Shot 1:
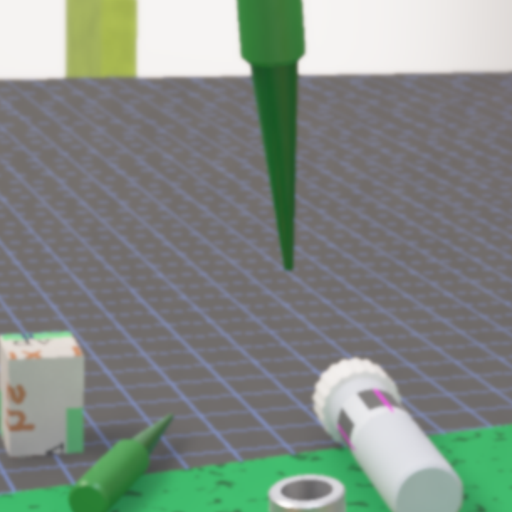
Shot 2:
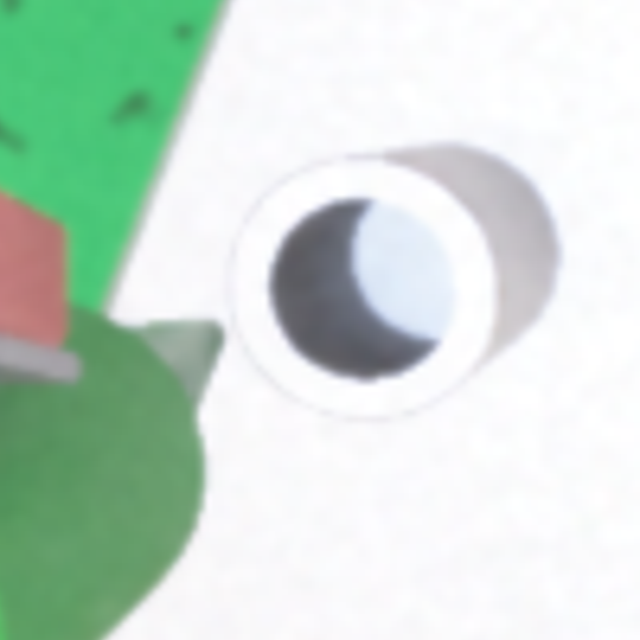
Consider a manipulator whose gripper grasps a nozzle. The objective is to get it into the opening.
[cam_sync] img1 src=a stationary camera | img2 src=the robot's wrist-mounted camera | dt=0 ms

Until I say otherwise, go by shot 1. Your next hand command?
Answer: Tilt the nozzle's rear end 2.6 degrees further from the camera, pivoting on its tip. Shift the nozzle 1 mm to the right and 1 mm nearer to the camera. Then push it straight in.
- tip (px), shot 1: [288, 269]
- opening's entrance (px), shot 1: [306, 489]
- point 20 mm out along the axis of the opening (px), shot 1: [302, 393]
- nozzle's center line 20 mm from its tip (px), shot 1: [281, 166]
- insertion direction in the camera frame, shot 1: [0.02, 0.95, 0.32]
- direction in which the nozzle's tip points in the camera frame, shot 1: [0.04, 0.93, 0.37]
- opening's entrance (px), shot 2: [363, 289]
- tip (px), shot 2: [206, 335]
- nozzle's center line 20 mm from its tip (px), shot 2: [131, 391]
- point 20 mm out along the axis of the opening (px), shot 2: [316, 309]
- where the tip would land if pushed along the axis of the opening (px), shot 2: [331, 286]
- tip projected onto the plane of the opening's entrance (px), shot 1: [299, 488]
